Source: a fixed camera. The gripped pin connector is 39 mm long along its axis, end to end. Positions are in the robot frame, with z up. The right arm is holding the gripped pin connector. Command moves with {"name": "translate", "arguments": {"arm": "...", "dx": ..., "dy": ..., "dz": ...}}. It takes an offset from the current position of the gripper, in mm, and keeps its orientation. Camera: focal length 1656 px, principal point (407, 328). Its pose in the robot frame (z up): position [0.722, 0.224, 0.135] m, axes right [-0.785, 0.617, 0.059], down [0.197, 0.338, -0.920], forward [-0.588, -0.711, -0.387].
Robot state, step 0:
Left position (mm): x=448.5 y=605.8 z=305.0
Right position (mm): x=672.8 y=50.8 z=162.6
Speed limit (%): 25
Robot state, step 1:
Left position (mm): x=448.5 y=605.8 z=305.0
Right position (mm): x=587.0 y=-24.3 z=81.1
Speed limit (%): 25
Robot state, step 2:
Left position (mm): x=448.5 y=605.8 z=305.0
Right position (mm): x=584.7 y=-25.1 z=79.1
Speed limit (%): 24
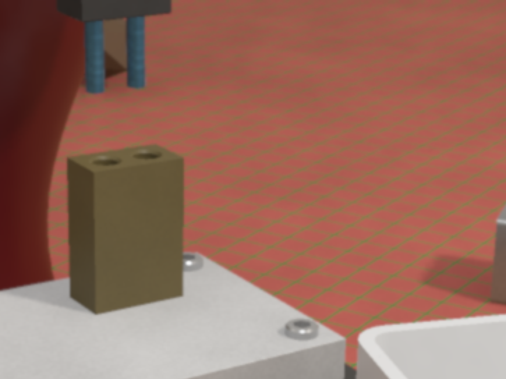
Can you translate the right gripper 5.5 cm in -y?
{"name": "translate", "arguments": {"arm": "right", "dx": 0.0, "dy": -55.0, "dz": 0.0}}
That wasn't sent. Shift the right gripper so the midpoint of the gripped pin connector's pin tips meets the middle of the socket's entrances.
{"name": "translate", "arguments": {"arm": "right", "dx": 0.1, "dy": 3.4, "dz": -11.5}}
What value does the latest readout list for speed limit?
24%
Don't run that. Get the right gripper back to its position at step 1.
{"name": "translate", "arguments": {"arm": "right", "dx": 2.3, "dy": 0.8, "dz": 2.0}}
